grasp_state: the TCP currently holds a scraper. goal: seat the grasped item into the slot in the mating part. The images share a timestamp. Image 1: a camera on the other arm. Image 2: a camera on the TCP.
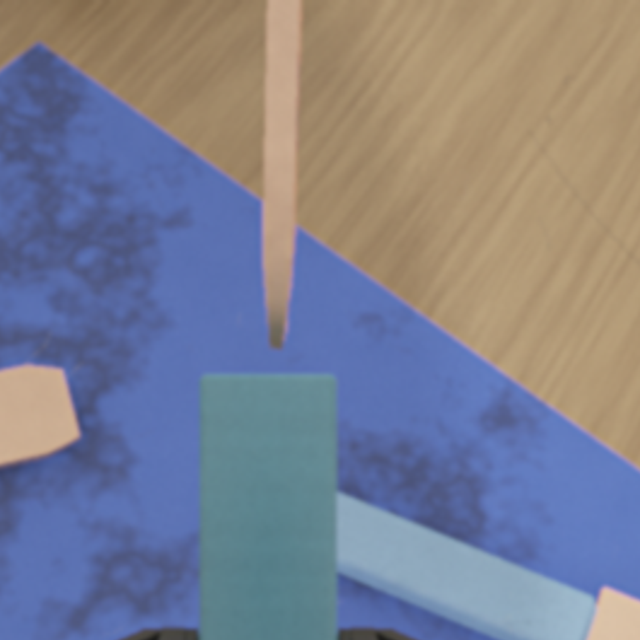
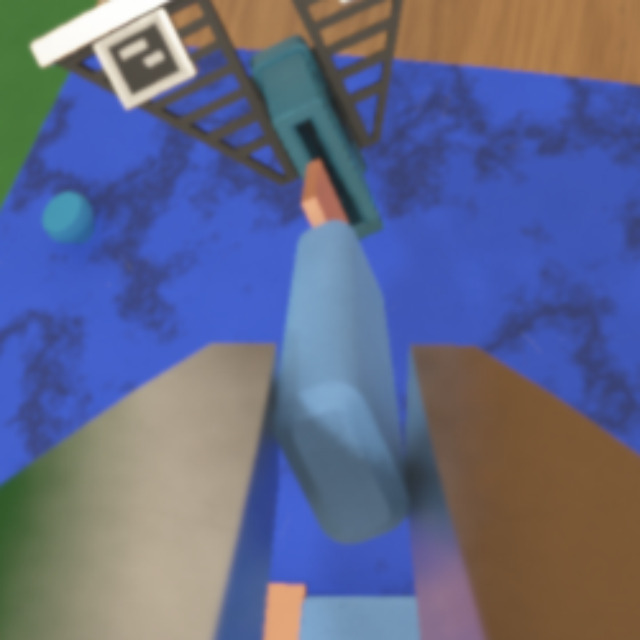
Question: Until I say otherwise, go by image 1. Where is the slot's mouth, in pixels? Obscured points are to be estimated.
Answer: (268,406)

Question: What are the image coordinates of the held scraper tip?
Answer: (278,336)

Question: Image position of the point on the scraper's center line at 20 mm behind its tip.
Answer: (284,105)

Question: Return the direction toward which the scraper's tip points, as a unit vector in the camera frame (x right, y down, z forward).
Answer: [-0.02, 0.95, 0.33]

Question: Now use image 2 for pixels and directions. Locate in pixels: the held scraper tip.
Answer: (340,212)

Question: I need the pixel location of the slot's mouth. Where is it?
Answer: (330,177)

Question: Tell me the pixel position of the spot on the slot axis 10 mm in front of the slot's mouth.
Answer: (338,200)

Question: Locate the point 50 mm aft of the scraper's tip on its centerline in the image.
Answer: (340,280)

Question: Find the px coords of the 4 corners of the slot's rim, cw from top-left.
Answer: (294,128), (311,120), (364,223), (348,230)

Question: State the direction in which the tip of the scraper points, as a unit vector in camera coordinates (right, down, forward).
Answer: [0.00, -0.40, 0.92]

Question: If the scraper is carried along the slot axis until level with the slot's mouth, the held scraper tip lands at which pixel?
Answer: (334,195)

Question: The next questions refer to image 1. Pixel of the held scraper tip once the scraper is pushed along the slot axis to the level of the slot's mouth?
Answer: (278,412)

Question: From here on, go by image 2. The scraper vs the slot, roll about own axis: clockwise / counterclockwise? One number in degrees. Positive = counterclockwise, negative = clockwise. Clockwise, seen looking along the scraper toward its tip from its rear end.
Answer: -2

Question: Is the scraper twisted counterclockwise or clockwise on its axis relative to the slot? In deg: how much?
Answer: Clockwise, 2 degrees

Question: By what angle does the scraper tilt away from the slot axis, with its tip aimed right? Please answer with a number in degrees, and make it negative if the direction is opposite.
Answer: 4

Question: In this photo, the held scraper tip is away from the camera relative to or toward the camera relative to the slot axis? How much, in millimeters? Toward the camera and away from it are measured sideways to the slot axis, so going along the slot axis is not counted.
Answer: Away, 4.3 mm

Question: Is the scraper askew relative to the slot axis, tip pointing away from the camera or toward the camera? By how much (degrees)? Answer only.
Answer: Away, 18 degrees

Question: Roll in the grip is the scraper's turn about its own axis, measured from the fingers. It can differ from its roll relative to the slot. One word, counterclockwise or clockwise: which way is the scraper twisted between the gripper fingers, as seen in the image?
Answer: counterclockwise

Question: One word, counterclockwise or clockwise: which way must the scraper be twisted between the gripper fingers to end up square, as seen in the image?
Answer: clockwise
